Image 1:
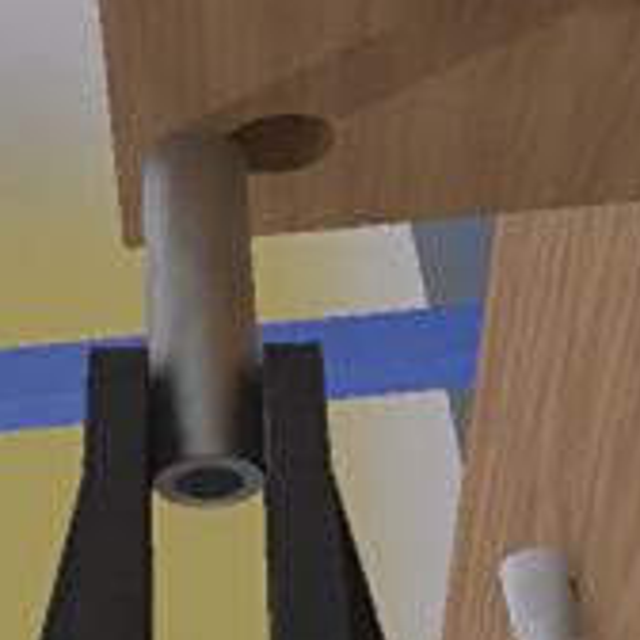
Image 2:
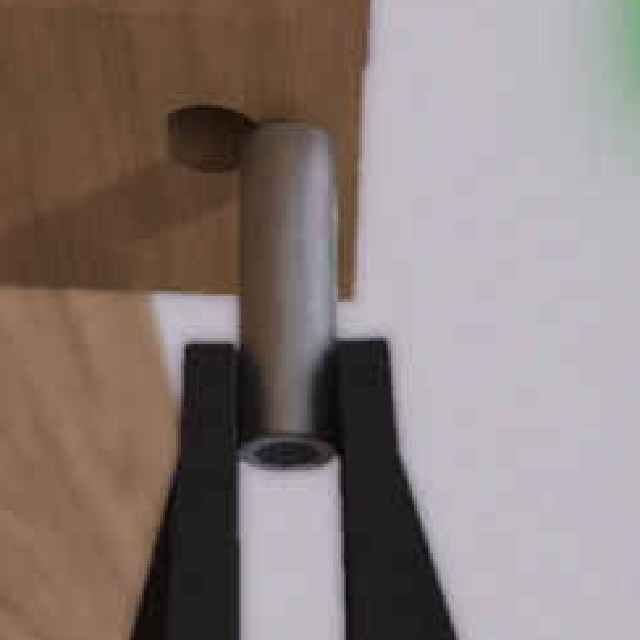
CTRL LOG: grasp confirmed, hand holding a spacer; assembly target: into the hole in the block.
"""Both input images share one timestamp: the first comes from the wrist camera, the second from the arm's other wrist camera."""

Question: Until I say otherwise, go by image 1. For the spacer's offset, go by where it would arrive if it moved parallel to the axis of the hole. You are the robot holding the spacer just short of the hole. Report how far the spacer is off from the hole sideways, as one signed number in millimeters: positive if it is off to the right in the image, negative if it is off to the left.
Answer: -5.8 mm
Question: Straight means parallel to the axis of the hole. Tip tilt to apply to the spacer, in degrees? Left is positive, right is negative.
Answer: +2.6°
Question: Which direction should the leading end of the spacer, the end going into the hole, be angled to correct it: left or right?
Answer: left
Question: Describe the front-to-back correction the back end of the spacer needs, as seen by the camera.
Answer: Leaning away from the camera
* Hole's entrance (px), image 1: (279, 144)
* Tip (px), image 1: (193, 162)
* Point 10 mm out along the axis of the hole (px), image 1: (297, 278)
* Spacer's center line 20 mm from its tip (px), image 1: (206, 425)
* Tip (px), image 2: (288, 148)
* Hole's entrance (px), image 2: (210, 139)
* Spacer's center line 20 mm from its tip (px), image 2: (287, 399)
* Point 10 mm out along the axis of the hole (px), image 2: (197, 249)
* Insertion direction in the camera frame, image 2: [0.06, -0.79, 0.61]
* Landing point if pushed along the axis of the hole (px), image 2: (288, 141)
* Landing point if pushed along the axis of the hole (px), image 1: (192, 154)
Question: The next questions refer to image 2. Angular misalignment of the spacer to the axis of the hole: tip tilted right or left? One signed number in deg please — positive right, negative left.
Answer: -3.8
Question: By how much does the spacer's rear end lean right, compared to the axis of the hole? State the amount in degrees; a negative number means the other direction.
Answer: 3.8
